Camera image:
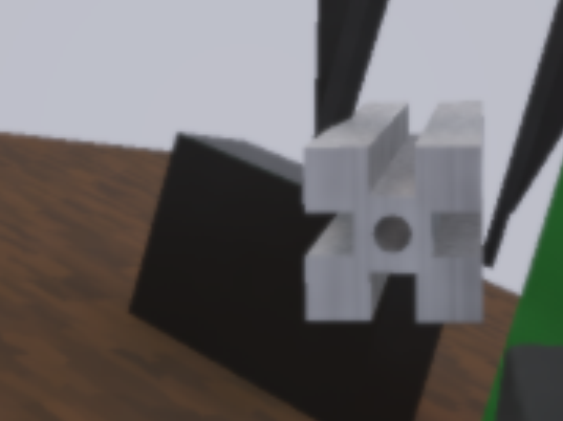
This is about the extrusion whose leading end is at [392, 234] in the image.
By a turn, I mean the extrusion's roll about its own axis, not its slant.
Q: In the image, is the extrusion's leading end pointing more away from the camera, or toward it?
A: toward
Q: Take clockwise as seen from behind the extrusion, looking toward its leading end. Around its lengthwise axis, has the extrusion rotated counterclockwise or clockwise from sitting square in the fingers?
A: clockwise
